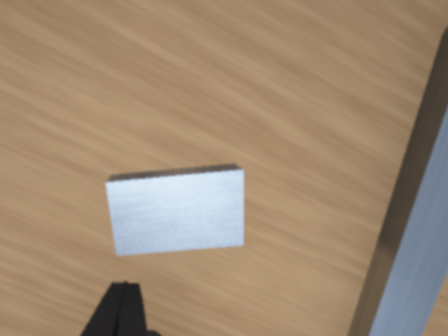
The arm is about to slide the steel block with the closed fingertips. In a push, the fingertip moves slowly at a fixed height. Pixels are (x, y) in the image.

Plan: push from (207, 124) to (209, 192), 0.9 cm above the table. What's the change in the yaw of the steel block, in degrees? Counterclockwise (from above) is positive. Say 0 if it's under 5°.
-26
